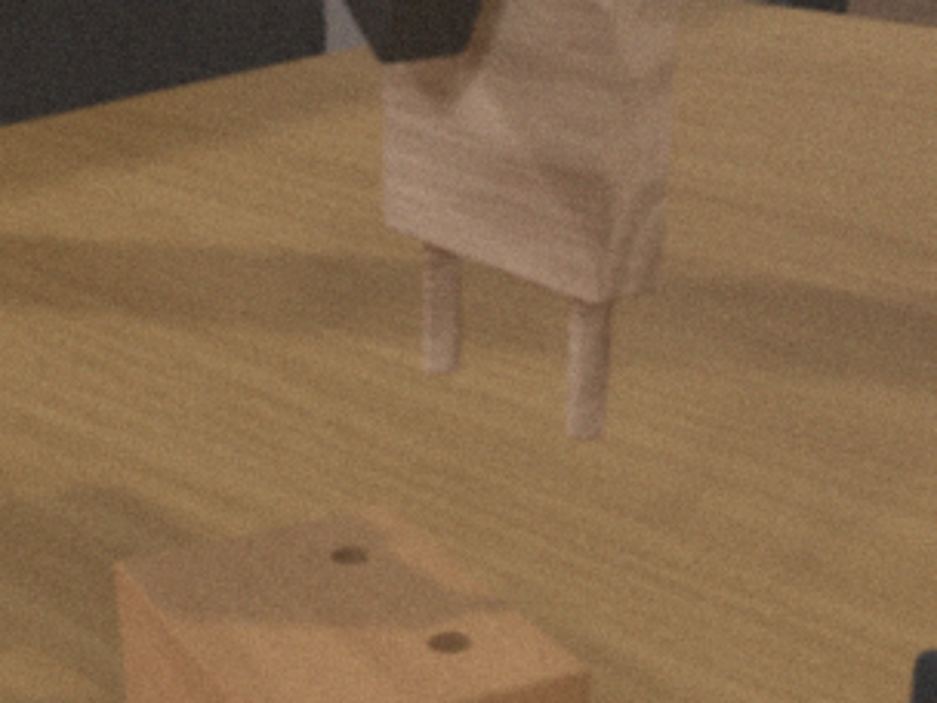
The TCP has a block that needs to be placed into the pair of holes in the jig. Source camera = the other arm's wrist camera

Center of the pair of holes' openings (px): (398,597)
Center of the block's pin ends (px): (510,402)
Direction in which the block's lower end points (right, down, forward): [0.04, 0.86, 0.50]

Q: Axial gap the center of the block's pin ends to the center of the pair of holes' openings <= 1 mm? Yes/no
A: No
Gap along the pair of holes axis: 19.9 mm
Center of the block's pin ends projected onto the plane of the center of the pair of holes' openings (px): (507,568)
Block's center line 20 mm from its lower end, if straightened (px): (514,219)

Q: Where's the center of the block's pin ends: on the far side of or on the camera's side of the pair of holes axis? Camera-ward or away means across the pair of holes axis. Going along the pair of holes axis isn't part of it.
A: Far side

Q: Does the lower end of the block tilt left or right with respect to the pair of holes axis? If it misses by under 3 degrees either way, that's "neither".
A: neither

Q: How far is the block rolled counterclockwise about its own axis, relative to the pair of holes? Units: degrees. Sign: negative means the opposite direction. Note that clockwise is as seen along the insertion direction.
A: +10.0

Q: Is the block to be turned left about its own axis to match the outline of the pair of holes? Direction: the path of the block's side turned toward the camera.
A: Yes

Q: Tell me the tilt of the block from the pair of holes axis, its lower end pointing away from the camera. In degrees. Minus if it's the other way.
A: -0.3
